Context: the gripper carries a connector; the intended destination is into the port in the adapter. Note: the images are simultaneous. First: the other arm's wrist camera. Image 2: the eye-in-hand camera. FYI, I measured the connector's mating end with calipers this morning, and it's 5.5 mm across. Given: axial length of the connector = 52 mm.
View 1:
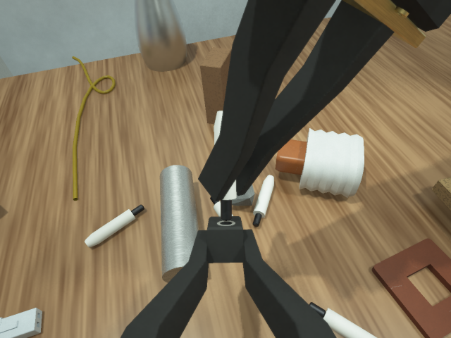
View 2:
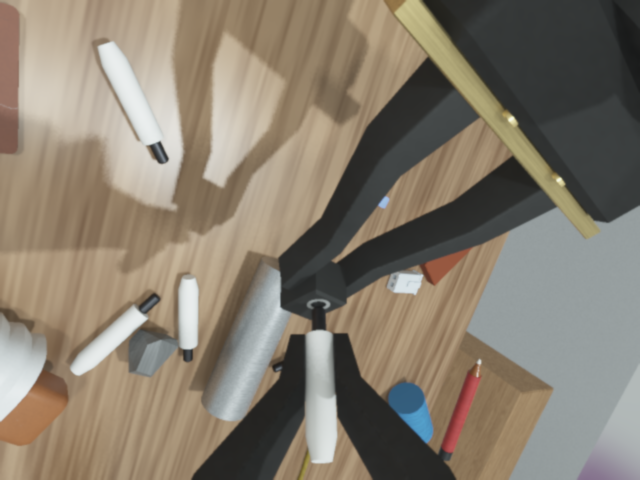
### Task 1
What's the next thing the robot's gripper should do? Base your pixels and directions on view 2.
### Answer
It's lined up and straight, so guide it straight in.
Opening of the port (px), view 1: [226, 223]
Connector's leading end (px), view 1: [226, 219]
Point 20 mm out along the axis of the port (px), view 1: [225, 182]
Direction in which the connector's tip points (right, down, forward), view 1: [0.02, 0.99, 0.11]
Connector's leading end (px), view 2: [318, 308]
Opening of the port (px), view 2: [318, 304]
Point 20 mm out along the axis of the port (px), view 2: [319, 355]
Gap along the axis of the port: 2 mm
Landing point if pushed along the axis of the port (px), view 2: [318, 304]
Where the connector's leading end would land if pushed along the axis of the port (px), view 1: [226, 223]

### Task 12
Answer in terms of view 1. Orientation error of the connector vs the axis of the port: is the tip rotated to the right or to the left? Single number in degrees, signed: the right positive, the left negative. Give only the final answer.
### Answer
0
